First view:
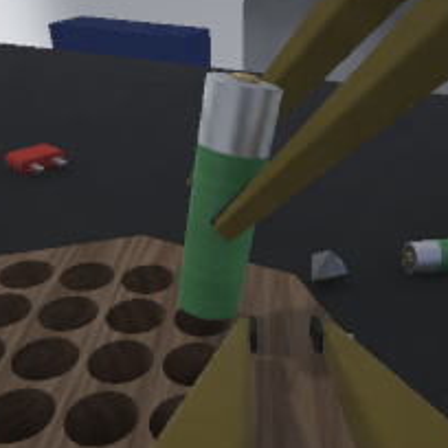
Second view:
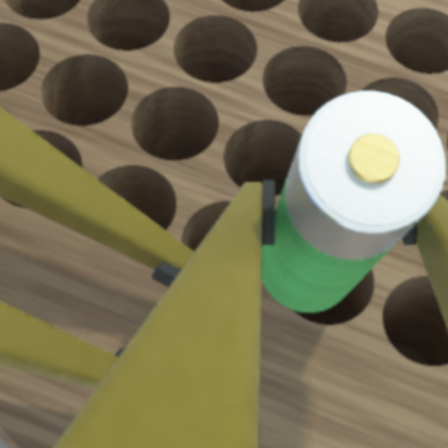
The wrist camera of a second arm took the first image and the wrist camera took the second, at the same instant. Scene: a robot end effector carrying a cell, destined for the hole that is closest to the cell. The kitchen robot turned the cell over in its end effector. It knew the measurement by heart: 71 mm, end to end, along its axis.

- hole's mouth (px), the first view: (203, 318)
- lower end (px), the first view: (207, 304)
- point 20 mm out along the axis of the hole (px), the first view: (201, 271)
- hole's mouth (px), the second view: (327, 280)
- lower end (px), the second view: (307, 264)
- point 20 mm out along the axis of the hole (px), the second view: (336, 243)
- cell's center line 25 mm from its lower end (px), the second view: (324, 237)
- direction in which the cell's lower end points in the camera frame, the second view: [-0.11, 0.24, 0.96]
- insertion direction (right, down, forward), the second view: [-0.05, 0.43, 0.90]
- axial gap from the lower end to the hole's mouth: 9.6 mm
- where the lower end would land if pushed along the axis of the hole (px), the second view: (304, 281)
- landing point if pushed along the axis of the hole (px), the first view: (208, 326)
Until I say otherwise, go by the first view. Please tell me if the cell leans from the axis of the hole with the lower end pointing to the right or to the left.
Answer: left
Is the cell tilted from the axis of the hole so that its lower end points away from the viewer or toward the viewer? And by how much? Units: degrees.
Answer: 6° toward
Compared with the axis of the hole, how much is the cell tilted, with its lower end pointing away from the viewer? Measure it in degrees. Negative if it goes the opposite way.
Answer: -6
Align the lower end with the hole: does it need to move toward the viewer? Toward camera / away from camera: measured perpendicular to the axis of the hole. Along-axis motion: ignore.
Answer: no
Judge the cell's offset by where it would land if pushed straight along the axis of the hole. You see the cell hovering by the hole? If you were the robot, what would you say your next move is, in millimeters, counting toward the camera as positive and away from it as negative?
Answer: -5.0 mm
